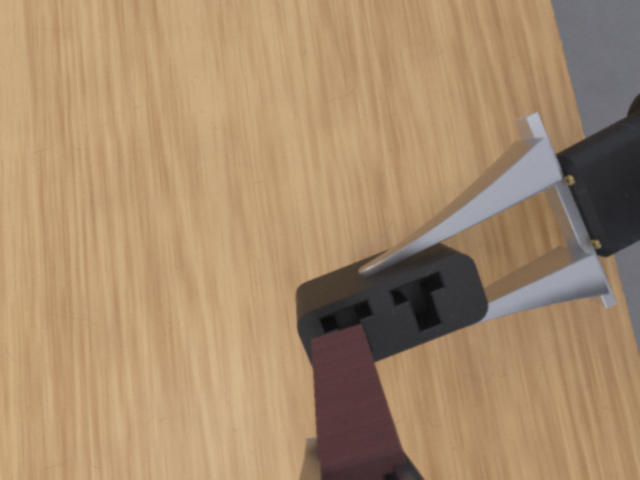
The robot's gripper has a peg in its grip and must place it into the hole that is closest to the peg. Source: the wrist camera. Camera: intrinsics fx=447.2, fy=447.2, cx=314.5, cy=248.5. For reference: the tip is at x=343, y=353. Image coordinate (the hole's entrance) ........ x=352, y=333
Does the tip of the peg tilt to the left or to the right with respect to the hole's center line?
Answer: Right
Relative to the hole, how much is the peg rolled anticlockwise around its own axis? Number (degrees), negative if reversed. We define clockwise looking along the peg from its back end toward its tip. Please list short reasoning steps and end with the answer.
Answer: Across its tip, its midline runs from x=320, y=360 to x=367, y=346
Matched to the hole, that would run from x=320, y=362 to x=366, y=345
So it's rolled about 3° clockwise
Answer: -3
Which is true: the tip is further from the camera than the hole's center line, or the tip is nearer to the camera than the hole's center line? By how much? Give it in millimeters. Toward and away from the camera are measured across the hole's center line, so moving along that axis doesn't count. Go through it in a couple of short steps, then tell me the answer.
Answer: Tip at x=343, y=353, hole at x=352, y=333
Gap along the axis ≈ 10.7 mm
Pushed straight in, it lands at x=341, y=344
Its miss has a component of 6.8 px further from the camera
Scale that way ≈ 2.08 px/mm
Offset = 6.8 / 2.08 = 3.3 mm
Answer: 3.3 mm further
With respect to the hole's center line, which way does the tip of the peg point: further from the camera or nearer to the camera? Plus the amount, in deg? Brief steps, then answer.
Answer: Tip at x=343, y=353
50 mm back along its center line: x=358, y=426
If it were straight, that would be at x=362, y=415
The difference has a component of 10.1 px further from the camera
At about 2.83 px/mm, that's 10.1 / 2.83 = 3.6 mm
Its back end leans asin(3.6 / 50) = 4° that way, so its tip points nearer to the camera
Answer: 4 degrees nearer
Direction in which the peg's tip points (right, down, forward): [-0.03, -0.25, 0.97]
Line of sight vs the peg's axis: 28 degrees
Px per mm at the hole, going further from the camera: 2.1
